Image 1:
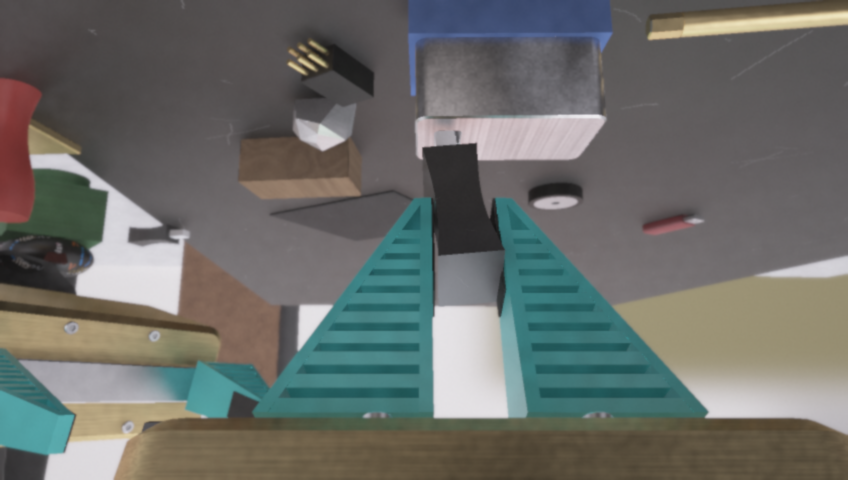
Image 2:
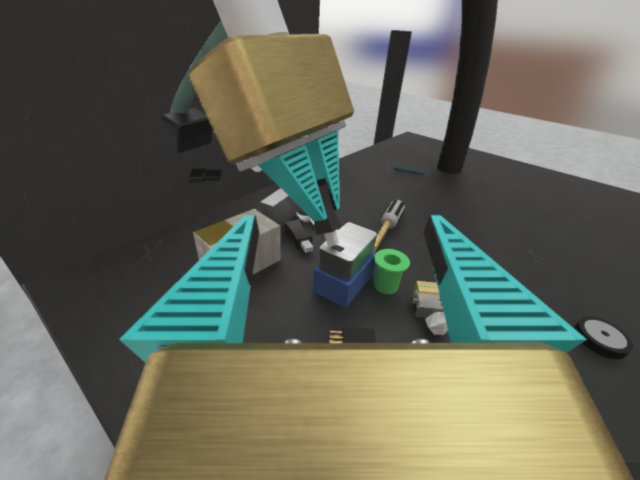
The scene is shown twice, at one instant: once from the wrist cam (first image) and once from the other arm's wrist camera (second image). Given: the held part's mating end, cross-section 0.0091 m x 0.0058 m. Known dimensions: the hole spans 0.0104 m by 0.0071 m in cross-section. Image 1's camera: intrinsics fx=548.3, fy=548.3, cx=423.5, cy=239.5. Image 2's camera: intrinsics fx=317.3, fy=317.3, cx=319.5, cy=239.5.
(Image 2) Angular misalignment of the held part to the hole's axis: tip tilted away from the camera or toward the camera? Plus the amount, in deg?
toward, 20 degrees
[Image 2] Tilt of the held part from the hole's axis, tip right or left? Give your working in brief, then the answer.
Tip at (333, 244)
20 mm back along its center line: (326, 222)
If it were straight, that would be at (335, 224)
The difference has a component of 9.9 px left
At about 1.21 px/mm, that's 9.9 / 1.21 = 8.2 mm
Its tail end leans asin(8.2 / 20) = 24° that way, so its tip points right
Answer: right
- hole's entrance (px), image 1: (447, 138)
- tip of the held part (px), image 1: (443, 143)
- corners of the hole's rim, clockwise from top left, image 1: (436, 130), (461, 130), (458, 144), (435, 145)
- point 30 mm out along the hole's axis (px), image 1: (449, 237)
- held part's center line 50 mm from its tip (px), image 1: (469, 278)
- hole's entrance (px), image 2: (337, 247)
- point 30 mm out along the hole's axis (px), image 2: (340, 217)
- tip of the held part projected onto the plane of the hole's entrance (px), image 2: (333, 247)
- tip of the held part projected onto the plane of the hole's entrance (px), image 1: (443, 133)
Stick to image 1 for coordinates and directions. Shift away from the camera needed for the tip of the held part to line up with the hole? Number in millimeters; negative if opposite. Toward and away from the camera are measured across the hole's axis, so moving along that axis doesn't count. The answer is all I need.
3.4
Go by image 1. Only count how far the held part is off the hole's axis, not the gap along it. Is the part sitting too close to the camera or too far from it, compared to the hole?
Too close
